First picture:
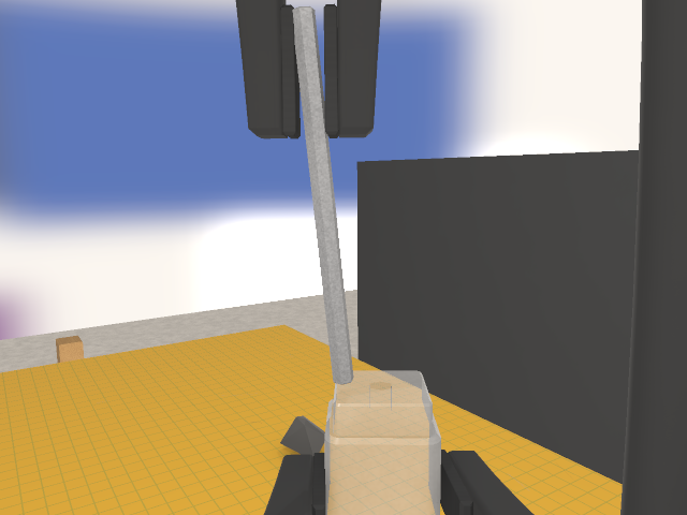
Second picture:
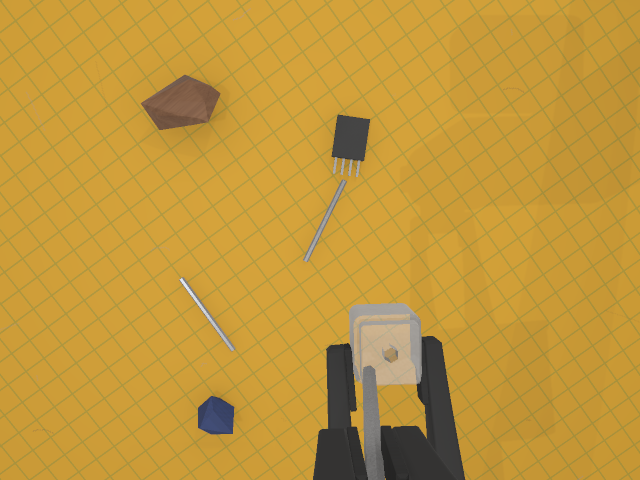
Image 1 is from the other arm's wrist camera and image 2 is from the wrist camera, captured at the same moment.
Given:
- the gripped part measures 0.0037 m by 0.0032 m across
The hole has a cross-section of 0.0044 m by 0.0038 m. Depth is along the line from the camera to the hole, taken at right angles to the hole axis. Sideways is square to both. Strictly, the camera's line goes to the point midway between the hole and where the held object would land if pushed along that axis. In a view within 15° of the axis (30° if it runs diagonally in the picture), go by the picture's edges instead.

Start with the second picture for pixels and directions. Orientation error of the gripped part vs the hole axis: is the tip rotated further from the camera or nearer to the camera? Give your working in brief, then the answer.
Tip at (368, 371)
30 mm back along its center line: (371, 424)
If it were straight, that would be at (384, 415)
The difference has a component of 3.7 px further from the camera
At about 4.56 px/mm, that's 3.7 / 4.56 = 0.8 mm
Its rear end leans asin(0.8 / 30) = 2° that way, so its tip points nearer to the camera
Answer: Nearer
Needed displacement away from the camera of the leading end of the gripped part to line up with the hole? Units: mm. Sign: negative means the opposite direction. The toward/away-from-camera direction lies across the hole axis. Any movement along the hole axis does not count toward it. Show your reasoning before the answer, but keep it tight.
The second picture: tip at (368, 371), hole at (391, 355)
The first picture: tip at (343, 380), hole at (380, 385)
Let g be the gap along the axis, d the offset away from the second picture's camera, and s the offset to the right in the second picture
s ≈ -7.4 mm
In the second picture it looks 0.9 mm out along the axis: 0.31 g + 0.95 d + 0.08 s = 0.9
In the first picture it looks 0.7 mm out along the axis: 0.94 g - 0.32 d + 0.15 s = 0.7
Solving: g = 2.2 mm, d = 0.8 mm
Answer: -0.8
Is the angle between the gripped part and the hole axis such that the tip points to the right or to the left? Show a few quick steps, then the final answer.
Tip at (368, 371)
30 mm back along its center line: (371, 424)
If it were straight, that would be at (384, 415)
The difference has a component of 15.7 px to the left
At about 4.68 px/mm, that's 15.7 / 4.68 = 3.4 mm
Its rear end leans asin(3.4 / 30) = 7° that way, so its tip points to the right
Answer: Right
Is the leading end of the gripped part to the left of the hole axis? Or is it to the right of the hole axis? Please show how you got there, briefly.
Tip at (368, 371), hole at (391, 355)
Gap along the axis ≈ 2.2 mm
Pushed straight in, it lands at (367, 368)
Its miss has a component of 26.8 px to the left
Scale that way ≈ 3.64 px/mm
Offset = 26.8 / 3.64 = 7.4 mm
Answer: Left
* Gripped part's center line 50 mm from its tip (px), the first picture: (310, 77)
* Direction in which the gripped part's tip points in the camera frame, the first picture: [0.10, 0.98, 0.19]
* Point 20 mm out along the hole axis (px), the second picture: (404, 379)
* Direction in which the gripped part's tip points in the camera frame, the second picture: [0.07, -0.13, 0.99]
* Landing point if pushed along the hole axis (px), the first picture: (343, 393)
